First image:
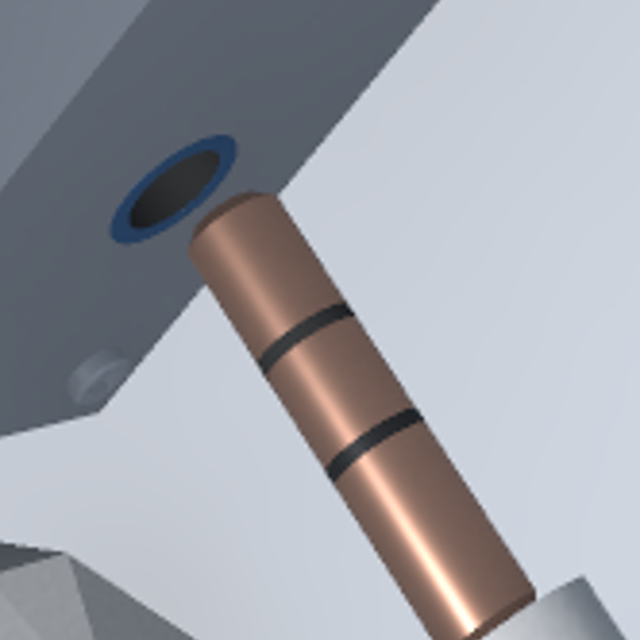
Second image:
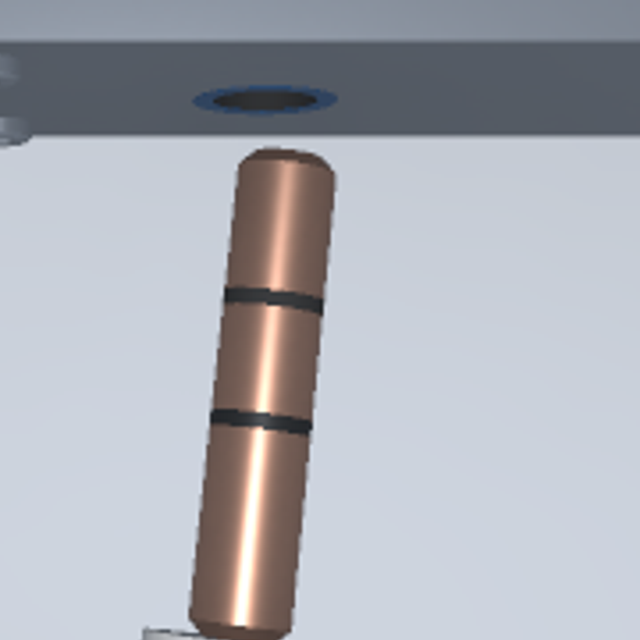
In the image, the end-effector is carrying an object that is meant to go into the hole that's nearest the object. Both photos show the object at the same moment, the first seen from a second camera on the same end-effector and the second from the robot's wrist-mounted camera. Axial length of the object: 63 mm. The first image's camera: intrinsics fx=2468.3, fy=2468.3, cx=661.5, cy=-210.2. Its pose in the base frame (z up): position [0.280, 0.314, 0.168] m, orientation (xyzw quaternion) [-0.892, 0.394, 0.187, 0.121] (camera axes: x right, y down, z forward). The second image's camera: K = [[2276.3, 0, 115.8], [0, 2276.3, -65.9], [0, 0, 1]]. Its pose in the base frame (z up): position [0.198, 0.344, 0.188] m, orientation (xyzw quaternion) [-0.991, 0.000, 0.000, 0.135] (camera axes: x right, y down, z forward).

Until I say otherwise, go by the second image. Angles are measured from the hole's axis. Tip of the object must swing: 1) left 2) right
1
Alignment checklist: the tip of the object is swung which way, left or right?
right
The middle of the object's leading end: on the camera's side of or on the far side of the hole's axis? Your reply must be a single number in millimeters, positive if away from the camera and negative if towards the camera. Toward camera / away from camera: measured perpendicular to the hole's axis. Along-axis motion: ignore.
0.4
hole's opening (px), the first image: (174, 189)
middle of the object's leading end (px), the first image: (225, 213)
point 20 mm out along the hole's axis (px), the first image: (375, 436)
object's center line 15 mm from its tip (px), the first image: (357, 419)
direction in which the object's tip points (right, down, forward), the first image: [-0.58, -0.75, 0.33]
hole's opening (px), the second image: (265, 100)
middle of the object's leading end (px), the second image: (288, 155)
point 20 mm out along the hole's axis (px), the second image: (270, 416)
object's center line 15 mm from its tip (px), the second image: (264, 391)
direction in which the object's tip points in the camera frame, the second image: [0.12, -0.96, 0.26]
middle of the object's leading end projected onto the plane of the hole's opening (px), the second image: (287, 101)
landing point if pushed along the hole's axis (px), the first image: (190, 172)
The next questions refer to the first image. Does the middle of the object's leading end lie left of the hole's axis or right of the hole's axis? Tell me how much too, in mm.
1.4 mm right
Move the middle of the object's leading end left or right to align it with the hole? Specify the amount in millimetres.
1.4 mm left
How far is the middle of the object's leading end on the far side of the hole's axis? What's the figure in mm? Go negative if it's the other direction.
-0.5
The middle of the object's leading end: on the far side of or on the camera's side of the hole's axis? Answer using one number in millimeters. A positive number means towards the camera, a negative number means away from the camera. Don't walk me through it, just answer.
0.5
